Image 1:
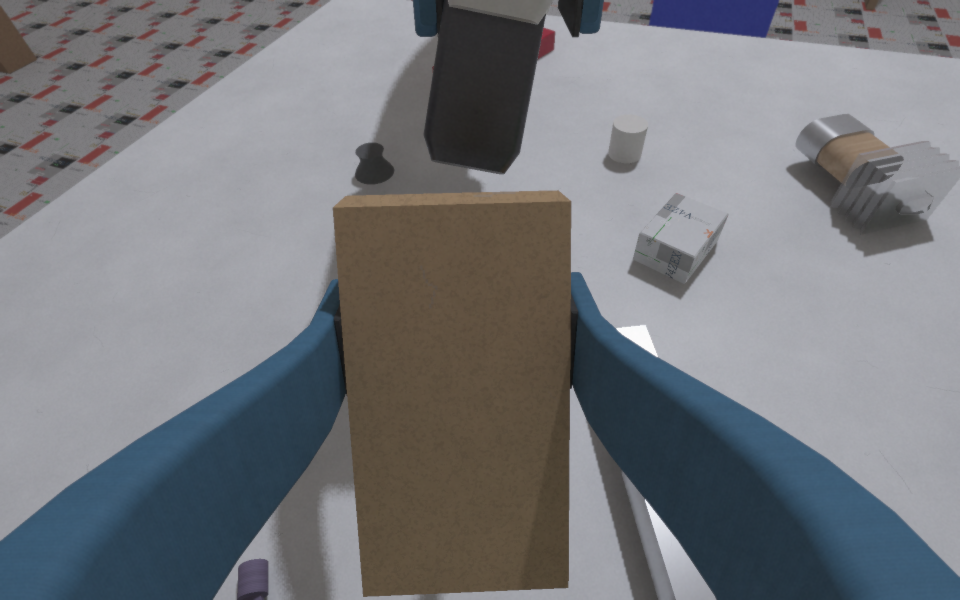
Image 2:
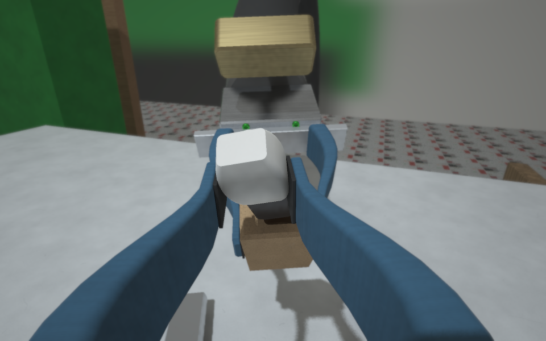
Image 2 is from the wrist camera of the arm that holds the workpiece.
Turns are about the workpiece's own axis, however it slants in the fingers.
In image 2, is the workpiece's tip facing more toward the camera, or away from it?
Away
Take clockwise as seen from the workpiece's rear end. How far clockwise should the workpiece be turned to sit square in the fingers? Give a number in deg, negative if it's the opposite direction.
0
